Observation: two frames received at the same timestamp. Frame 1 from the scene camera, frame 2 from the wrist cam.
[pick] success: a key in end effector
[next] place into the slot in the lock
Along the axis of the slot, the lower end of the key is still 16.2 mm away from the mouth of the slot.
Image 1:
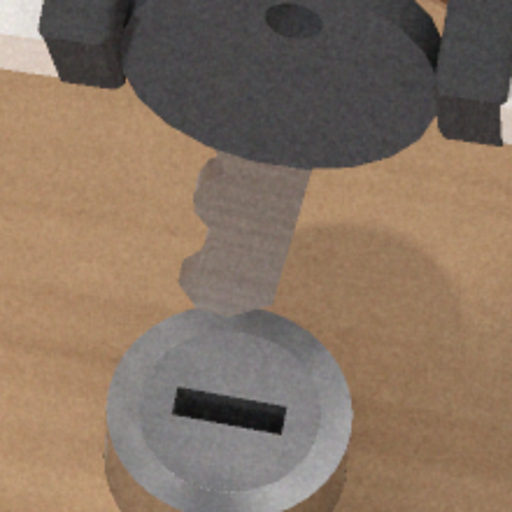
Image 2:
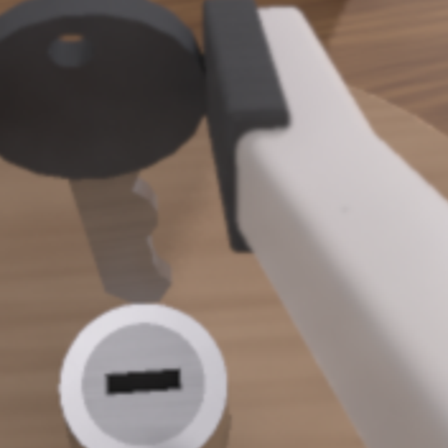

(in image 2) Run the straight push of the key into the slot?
No. Tilt the key's tail end 6° to the right, pivoting on its bottom. Move the key 0.0017 m to the left. Then guide it straight in.

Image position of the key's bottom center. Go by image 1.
(215, 301)

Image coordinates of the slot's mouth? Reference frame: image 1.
(229, 411)

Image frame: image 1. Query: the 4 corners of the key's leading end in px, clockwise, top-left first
(202, 286), (234, 293), (229, 316), (197, 309)

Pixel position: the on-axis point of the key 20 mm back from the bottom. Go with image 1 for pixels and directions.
(254, 159)

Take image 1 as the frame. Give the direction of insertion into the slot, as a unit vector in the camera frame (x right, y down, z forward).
[-0.02, 0.55, 0.84]

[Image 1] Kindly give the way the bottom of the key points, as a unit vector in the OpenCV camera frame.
[-0.12, 0.55, 0.83]

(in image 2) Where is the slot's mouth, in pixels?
(143, 381)

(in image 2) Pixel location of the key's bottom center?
(147, 294)

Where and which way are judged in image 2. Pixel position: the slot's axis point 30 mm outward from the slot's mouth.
(120, 213)

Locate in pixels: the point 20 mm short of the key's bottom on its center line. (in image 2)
(112, 177)

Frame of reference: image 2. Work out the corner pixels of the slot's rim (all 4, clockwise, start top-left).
(104, 373), (180, 368), (182, 390), (105, 395)

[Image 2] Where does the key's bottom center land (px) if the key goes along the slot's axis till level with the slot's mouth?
(158, 380)

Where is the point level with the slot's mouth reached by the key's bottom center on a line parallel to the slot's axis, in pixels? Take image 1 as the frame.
(207, 407)

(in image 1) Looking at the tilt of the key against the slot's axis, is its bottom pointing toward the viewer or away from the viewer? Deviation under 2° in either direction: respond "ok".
ok

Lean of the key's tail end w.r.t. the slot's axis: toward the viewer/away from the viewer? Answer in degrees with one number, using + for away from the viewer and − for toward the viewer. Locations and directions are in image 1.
1
